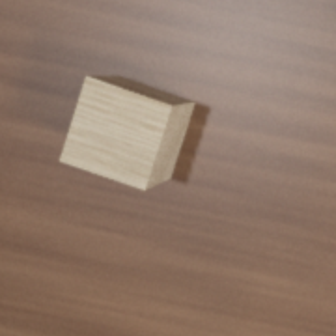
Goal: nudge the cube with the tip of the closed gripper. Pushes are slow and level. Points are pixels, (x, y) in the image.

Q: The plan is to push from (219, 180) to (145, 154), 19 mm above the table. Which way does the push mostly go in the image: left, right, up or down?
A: left

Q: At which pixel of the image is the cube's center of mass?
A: (130, 130)

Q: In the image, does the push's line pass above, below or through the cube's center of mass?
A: Below it

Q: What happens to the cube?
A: It slides, and turns clockwise by about 20° (seen from above).
